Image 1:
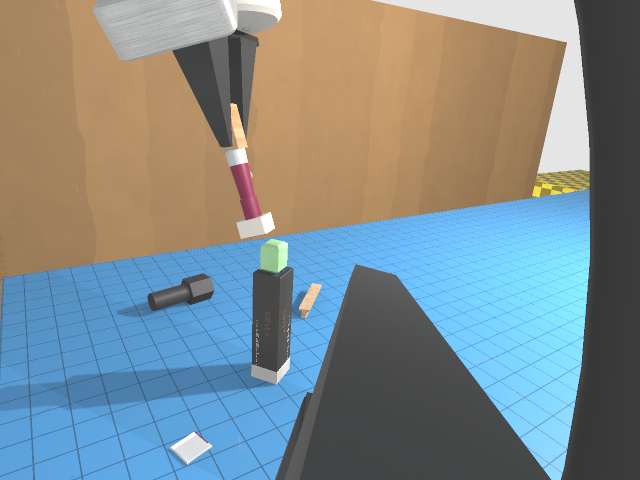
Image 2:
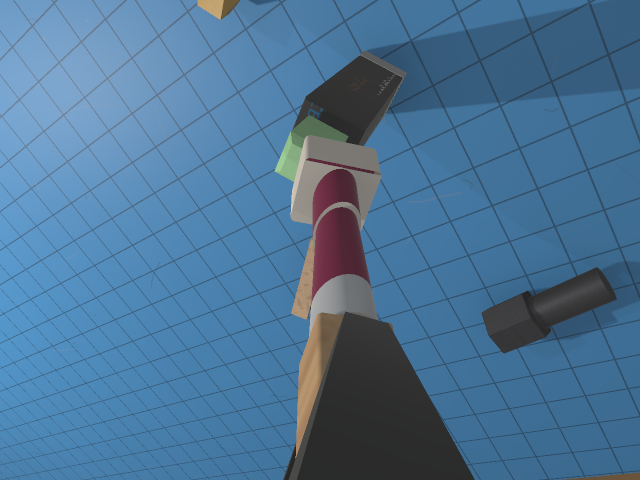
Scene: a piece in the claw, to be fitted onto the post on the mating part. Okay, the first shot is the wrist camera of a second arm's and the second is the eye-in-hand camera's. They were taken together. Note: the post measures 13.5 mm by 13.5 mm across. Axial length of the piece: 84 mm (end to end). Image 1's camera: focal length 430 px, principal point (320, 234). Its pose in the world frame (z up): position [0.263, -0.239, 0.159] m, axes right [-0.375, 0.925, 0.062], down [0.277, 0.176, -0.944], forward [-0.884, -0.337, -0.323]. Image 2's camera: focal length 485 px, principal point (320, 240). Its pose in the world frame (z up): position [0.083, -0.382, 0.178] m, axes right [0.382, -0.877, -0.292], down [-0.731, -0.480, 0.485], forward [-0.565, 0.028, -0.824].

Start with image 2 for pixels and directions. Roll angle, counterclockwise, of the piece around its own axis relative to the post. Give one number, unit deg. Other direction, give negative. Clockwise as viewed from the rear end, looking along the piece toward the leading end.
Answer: 9
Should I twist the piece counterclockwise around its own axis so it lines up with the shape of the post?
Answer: no
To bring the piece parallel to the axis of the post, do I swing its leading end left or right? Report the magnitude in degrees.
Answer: 17 deg right
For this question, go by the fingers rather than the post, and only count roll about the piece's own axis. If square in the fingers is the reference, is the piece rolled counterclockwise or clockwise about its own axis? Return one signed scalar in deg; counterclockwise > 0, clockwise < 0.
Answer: 1
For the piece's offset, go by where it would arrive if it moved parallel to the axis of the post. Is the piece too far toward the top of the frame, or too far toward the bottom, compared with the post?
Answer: Too far toward the top
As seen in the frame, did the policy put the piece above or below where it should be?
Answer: Above
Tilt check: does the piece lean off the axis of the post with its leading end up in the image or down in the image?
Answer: up
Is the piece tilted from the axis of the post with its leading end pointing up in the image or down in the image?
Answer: up
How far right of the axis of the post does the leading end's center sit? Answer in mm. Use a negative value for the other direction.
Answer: 10.8
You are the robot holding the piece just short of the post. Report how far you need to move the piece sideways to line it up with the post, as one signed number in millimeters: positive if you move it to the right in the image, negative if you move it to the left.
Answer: -10.8 mm
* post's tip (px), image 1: (274, 242)
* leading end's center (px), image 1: (258, 233)
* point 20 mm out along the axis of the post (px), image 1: (275, 213)
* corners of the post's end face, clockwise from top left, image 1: (264, 242), (271, 238), (284, 241), (277, 245)
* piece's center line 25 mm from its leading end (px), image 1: (248, 197)
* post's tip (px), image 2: (301, 165)
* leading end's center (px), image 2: (332, 172)
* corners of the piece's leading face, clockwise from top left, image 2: (305, 133), (377, 148), (357, 207), (290, 194)
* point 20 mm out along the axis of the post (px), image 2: (274, 195)
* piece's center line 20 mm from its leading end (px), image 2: (335, 218)
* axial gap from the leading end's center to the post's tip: 6.0 mm
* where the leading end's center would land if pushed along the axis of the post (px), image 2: (338, 164)
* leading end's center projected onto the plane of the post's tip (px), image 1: (258, 242)
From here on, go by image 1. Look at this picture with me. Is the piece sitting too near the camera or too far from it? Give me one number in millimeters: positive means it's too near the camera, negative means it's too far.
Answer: +0.8 mm
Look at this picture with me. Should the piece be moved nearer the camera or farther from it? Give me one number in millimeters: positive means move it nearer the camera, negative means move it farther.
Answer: -0.8 mm
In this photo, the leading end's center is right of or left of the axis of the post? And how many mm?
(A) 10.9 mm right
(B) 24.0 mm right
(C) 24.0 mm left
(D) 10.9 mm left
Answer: D
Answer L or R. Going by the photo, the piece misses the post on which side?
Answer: L
